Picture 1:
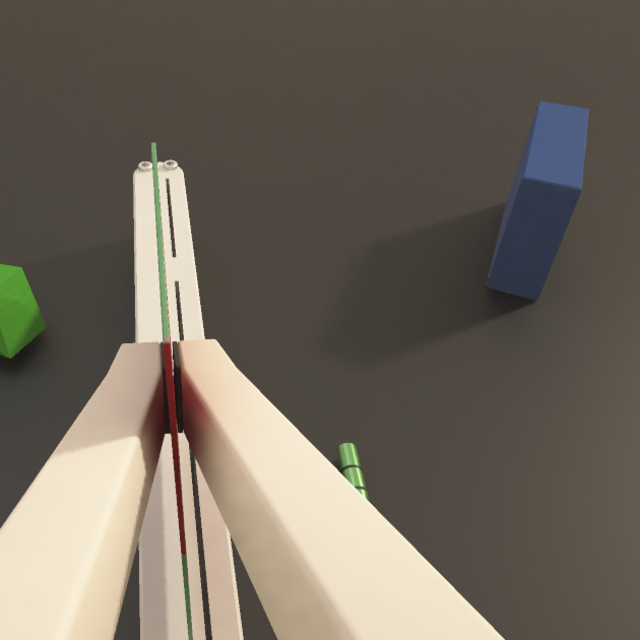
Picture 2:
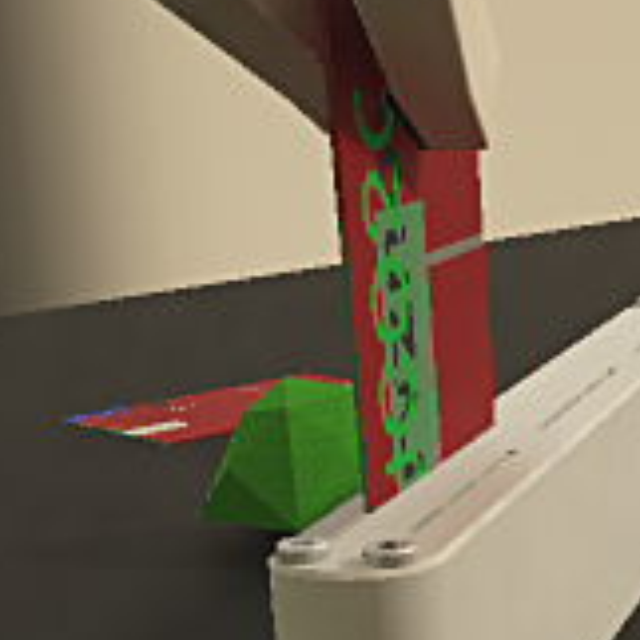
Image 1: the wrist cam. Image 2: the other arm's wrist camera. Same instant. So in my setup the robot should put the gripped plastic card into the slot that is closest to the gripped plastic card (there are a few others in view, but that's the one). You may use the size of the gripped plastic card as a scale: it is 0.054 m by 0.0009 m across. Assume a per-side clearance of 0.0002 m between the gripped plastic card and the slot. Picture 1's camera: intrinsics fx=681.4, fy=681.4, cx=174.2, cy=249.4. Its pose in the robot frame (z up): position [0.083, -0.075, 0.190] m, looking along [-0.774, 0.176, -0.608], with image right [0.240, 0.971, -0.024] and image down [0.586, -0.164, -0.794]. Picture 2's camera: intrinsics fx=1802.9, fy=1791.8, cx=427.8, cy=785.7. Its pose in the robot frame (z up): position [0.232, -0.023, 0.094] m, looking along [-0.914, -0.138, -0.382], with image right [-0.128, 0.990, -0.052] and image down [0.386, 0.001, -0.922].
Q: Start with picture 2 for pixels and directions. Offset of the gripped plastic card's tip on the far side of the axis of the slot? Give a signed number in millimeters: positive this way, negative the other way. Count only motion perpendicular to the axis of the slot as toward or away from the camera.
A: 5

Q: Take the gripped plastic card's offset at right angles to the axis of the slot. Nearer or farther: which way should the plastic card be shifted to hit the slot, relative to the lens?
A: Nearer
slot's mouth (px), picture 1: (200, 540)
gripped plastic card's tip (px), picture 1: (182, 520)
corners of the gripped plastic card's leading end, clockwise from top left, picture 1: (174, 432), (177, 432), (192, 634), (188, 634)
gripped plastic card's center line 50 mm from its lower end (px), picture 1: (170, 376)
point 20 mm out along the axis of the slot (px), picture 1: (199, 491)
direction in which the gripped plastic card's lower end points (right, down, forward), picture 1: [0.05, 0.80, 0.60]
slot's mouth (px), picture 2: (457, 494)
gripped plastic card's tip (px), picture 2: (436, 465)
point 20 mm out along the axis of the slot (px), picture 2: (450, 341)
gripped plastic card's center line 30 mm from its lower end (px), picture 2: (418, 233)
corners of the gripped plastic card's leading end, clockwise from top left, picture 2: (368, 511), (487, 427), (492, 427), (375, 511)
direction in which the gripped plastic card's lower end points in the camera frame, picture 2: [0.08, 0.93, 0.37]
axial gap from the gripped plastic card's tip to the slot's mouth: 3 mm
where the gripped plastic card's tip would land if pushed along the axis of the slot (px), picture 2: (437, 487)
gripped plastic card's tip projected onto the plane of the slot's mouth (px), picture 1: (182, 527)

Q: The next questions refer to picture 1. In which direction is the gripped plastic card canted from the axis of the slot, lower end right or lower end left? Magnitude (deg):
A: right, 2°

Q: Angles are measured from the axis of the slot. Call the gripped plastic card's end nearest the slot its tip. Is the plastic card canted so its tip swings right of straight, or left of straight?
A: Right
